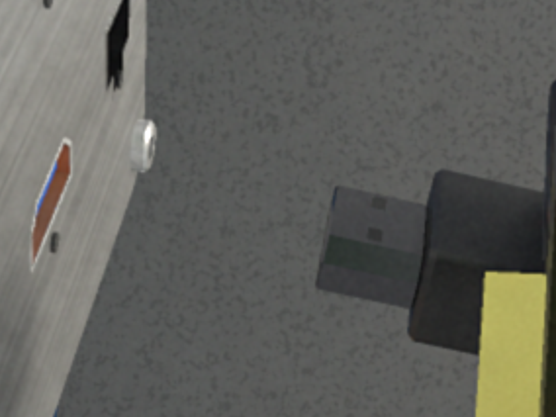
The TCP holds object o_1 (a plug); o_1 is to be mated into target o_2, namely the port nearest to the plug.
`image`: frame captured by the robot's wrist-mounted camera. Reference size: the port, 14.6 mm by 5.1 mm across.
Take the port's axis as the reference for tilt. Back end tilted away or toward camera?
away
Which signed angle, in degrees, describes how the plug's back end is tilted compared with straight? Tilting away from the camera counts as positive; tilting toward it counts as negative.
+3.7°
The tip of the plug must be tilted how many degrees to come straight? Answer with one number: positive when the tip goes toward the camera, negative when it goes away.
-3.7°
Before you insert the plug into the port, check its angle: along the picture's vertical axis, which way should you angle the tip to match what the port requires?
Down
